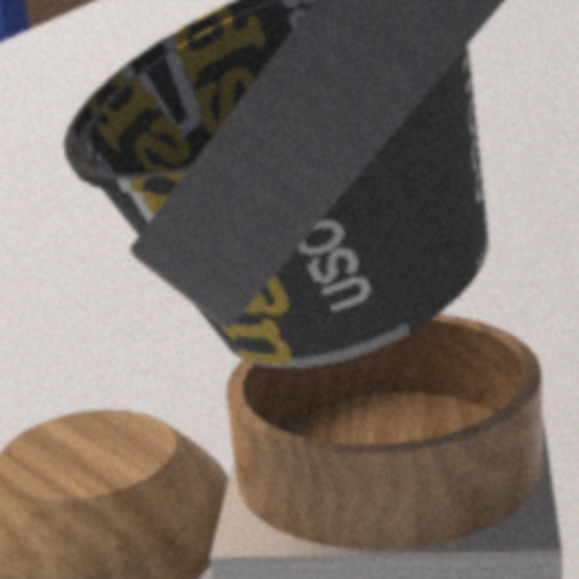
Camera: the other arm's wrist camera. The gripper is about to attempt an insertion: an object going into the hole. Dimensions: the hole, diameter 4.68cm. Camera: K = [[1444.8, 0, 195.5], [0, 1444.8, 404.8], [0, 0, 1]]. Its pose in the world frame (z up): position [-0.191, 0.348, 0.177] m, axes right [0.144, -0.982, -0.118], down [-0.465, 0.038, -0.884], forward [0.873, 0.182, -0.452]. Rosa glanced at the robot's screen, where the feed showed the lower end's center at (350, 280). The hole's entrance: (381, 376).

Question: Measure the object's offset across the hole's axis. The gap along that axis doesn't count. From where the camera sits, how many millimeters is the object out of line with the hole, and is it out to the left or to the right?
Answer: 3.7 mm, to the left
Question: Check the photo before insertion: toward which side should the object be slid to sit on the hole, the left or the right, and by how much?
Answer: The right, 3.7 mm
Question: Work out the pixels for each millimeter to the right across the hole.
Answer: 6.0
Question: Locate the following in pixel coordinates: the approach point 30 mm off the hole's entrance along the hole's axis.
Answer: (369, 206)
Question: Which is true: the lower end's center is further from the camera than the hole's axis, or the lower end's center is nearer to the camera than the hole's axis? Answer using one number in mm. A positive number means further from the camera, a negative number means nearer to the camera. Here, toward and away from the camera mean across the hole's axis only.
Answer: -12.3
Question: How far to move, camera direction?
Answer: 12.3 mm away from the camera.
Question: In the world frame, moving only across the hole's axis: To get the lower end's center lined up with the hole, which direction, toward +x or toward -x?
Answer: +x
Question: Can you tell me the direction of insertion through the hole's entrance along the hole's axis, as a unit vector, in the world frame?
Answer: [0.00, 0.00, -1.00]
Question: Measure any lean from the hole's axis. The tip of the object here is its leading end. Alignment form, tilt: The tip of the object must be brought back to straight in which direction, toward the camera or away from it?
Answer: The tip must be brought back 7° toward the camera.
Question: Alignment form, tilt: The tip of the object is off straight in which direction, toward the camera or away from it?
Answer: The tip is off straight by 7° away from the camera.
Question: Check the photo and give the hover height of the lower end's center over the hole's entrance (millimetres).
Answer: 22.9
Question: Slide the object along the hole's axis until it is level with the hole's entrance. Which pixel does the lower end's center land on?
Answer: (360, 412)
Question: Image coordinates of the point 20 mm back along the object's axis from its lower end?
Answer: (304, 168)
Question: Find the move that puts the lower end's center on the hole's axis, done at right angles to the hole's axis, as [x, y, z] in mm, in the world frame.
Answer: [12.5, -2.8, 0.0]
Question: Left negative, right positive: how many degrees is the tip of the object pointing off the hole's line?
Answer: 16°
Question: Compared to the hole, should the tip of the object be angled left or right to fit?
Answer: Left.
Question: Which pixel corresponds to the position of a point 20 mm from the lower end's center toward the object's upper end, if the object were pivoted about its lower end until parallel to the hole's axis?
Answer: (341, 154)
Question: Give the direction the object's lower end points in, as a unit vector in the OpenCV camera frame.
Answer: [0.39, 0.77, 0.51]
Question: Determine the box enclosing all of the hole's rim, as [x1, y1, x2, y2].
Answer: [242, 318, 523, 444]
